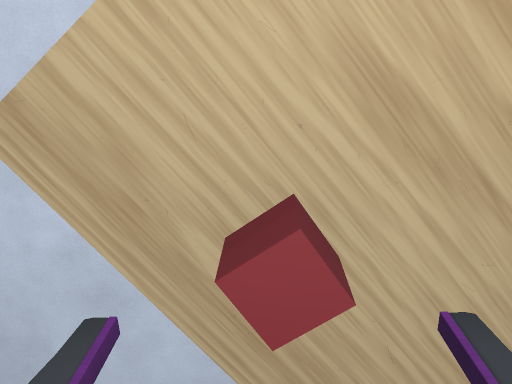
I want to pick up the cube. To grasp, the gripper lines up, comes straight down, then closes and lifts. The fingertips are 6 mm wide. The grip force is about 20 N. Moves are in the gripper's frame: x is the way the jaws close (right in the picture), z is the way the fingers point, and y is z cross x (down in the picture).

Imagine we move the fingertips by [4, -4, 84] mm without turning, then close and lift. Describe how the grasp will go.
The fingers miss it, and close on air.

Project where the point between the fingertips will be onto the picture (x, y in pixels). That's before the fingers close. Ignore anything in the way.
[281, 197]
